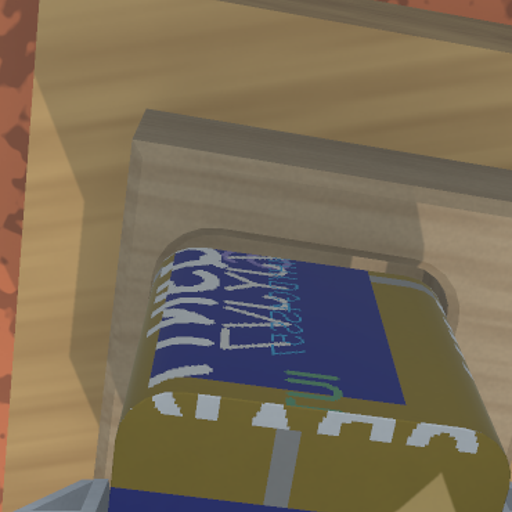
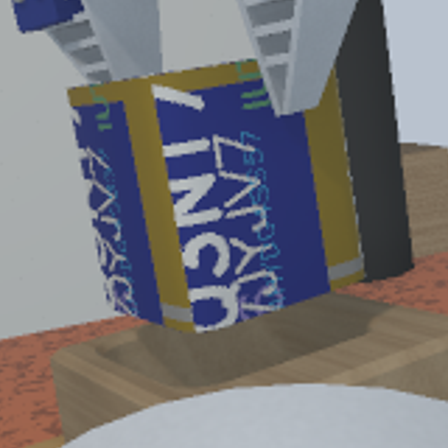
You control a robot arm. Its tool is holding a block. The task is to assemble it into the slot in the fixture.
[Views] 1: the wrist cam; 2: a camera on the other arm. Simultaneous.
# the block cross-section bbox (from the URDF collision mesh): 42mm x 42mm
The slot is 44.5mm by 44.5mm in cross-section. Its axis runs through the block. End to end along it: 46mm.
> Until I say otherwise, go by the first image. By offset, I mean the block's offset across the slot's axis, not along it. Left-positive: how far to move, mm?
-1.3 mm
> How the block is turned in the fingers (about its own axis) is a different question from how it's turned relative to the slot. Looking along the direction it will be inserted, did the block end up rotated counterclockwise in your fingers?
No
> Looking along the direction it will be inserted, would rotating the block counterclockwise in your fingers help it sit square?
Yes
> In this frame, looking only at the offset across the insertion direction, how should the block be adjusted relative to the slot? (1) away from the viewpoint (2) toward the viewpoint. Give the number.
1
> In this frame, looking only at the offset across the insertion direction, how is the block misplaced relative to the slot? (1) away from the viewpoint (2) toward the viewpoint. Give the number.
2
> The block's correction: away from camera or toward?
Away from the camera.
